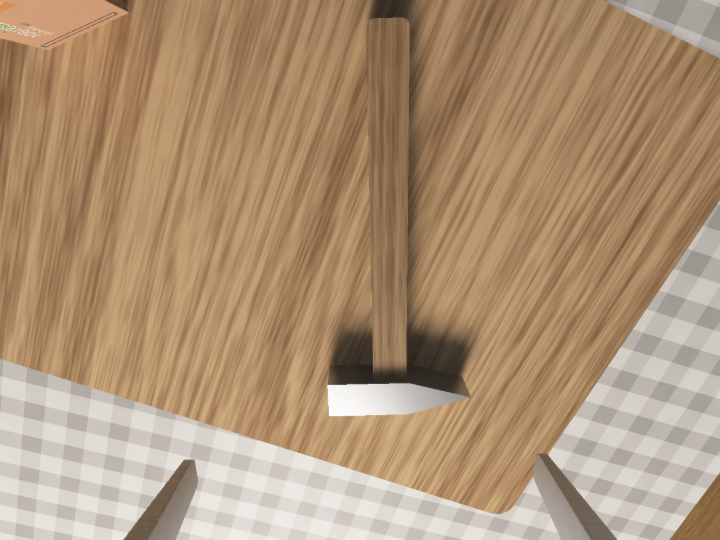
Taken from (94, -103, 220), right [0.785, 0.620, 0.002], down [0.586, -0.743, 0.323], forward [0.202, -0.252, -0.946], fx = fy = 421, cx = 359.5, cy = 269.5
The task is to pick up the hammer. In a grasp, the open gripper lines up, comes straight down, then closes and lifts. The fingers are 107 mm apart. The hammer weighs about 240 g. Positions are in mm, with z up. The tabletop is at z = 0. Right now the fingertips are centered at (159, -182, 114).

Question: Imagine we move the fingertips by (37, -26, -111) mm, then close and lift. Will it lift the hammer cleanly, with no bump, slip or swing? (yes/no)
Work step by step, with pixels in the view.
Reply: Open fingertips: (294, 384) and (472, 381)
Their height above the table: 4 mm
Way in: clear.
The fingers overlap it by 17 mm from their tips.
Width at the pads: 79 mm
Once gripped, the pads press on it head-on.
Weight: about 240 g
Center of mass: (384, 369), 20 mm horizontally from the middle of where it's gripped
The pads can hold that.
Answer: yes
